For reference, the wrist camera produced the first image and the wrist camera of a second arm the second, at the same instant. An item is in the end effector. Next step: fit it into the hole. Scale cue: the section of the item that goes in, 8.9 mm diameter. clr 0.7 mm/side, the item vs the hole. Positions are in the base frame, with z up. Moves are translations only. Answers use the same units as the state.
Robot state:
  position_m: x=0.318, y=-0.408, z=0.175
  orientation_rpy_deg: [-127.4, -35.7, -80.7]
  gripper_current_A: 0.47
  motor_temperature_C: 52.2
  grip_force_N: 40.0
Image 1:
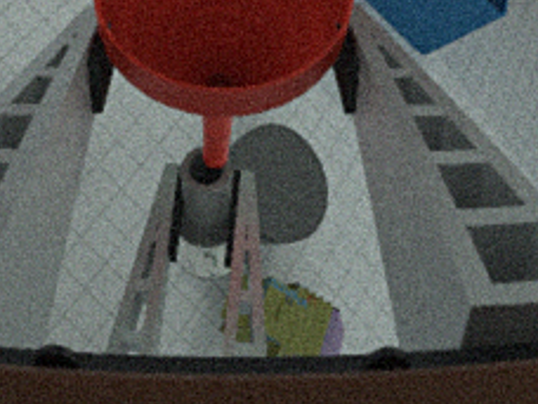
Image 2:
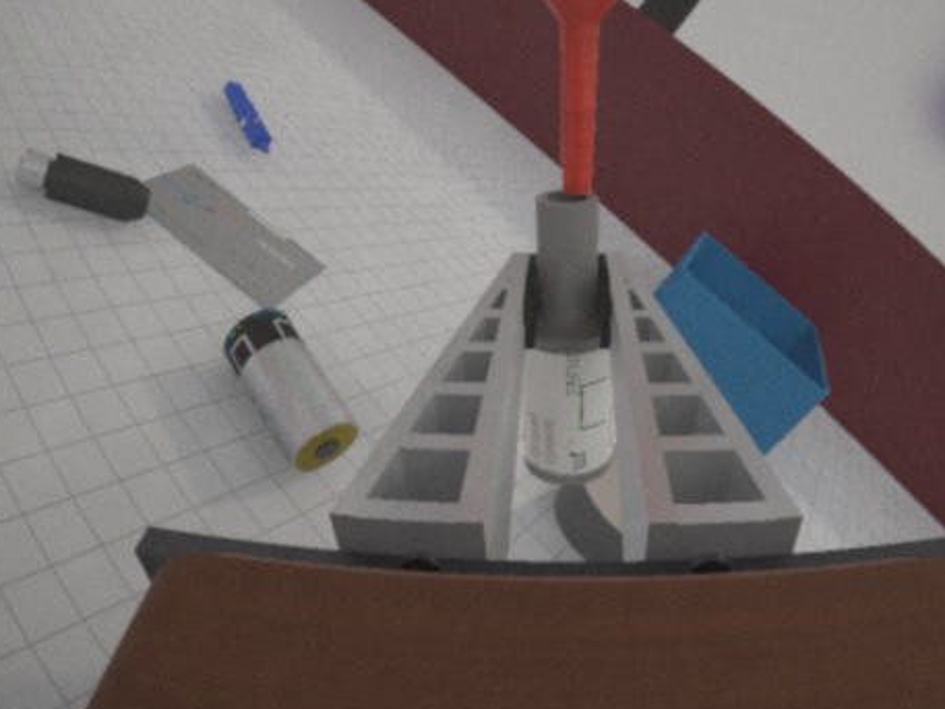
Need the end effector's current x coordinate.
0.318 m
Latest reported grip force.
40.0 N
